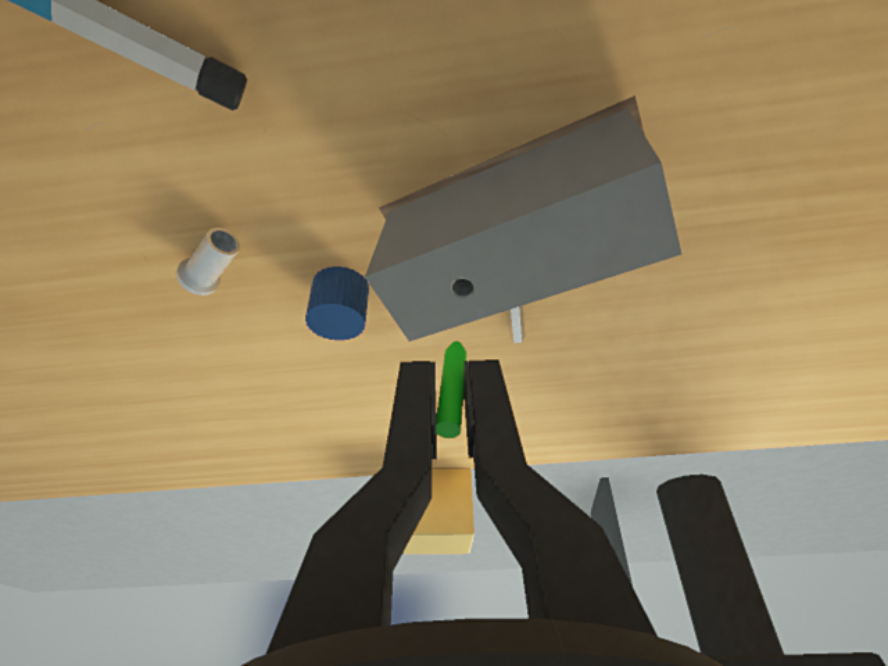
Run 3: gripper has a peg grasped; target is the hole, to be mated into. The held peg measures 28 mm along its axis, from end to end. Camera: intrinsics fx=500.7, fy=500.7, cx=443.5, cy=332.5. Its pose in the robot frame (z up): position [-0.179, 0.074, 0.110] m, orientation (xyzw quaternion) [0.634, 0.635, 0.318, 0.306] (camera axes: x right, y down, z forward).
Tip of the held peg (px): x=456, y=344
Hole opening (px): x=462, y=288
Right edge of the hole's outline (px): x=473, y=289
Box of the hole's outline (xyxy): [452, 279, 473, 297]
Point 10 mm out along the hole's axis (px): x=460, y=309
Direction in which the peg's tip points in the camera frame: [0.09, -0.64, 0.76]
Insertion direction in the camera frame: [0.09, -0.65, 0.76]
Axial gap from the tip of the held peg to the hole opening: 21.5 mm
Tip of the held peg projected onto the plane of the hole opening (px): x=461, y=295
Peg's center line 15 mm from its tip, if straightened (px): x=452, y=387
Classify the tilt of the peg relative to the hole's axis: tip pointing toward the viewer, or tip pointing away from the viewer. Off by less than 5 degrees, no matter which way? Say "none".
none
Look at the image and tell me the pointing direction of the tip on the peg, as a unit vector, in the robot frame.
[0.21, 0.11, -0.97]
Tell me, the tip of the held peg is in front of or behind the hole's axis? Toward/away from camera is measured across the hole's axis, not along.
Behind
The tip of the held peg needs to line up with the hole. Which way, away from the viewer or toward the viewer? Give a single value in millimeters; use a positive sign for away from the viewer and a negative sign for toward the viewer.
-2.4
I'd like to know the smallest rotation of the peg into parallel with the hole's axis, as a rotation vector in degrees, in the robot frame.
[0, 0, 0]
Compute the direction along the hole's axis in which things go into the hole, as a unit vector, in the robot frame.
[0.21, 0.11, -0.97]
